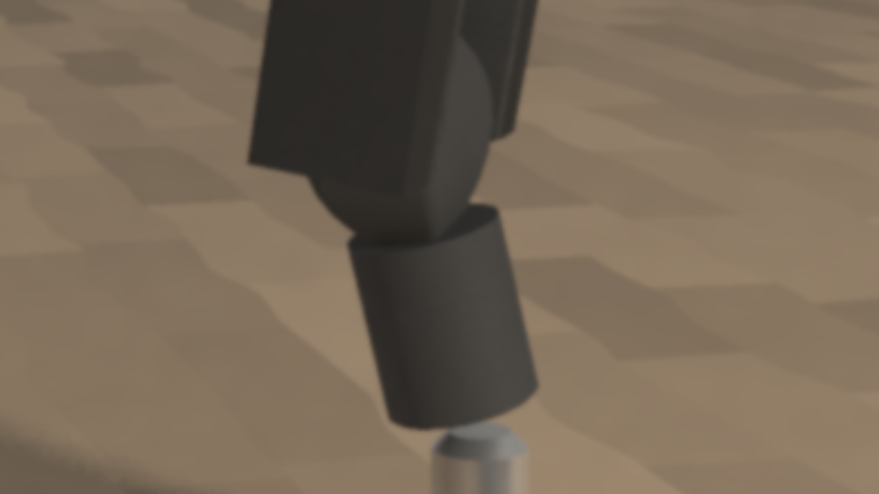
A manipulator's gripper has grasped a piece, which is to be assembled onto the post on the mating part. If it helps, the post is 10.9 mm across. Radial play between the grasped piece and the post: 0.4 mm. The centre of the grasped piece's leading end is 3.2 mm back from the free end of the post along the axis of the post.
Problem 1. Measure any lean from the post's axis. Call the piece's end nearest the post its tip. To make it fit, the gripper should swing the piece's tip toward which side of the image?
Left
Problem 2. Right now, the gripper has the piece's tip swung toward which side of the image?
Right
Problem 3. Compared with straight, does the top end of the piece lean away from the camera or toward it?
toward
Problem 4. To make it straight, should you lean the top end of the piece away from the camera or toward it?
away
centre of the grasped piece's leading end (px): [463, 402]
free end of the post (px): [479, 430]
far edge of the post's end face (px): [479, 421]
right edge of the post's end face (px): [511, 430]
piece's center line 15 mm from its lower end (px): [433, 276]
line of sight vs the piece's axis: 72.0°
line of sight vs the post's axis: 74.0°
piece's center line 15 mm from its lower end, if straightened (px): [463, 271]
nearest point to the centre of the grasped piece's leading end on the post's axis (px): [479, 403]
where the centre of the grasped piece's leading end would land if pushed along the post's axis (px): [463, 429]
